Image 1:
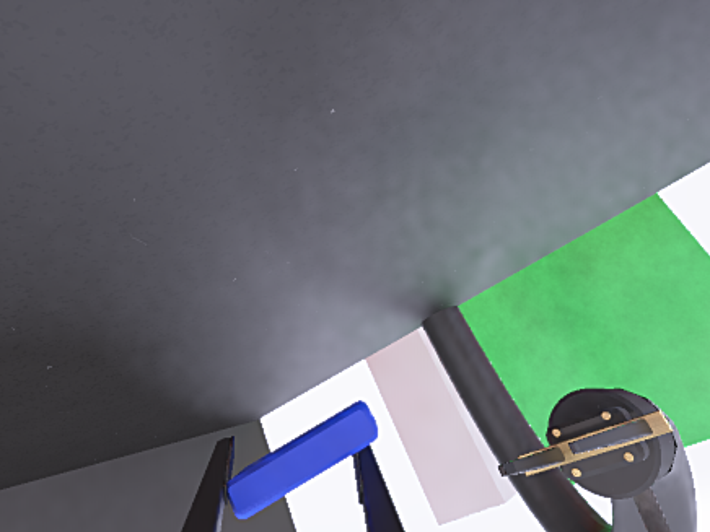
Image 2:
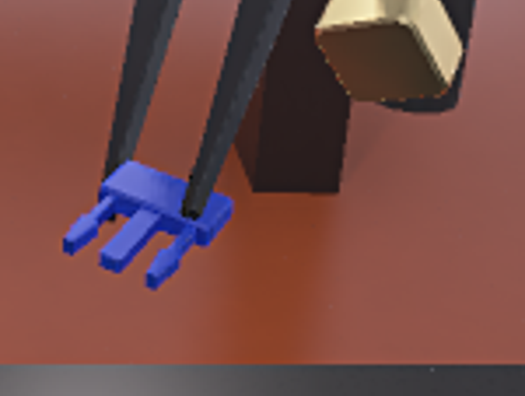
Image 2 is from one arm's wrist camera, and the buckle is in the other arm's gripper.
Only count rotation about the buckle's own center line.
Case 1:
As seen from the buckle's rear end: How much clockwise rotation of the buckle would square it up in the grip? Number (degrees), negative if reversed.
29

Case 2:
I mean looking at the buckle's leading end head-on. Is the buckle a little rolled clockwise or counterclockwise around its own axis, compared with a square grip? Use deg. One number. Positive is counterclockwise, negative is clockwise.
-29

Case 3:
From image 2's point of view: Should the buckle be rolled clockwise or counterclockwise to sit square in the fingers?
counterclockwise

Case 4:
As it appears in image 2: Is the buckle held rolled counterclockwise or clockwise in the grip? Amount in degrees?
clockwise, 29 degrees

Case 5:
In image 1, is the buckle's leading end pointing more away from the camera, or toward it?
away
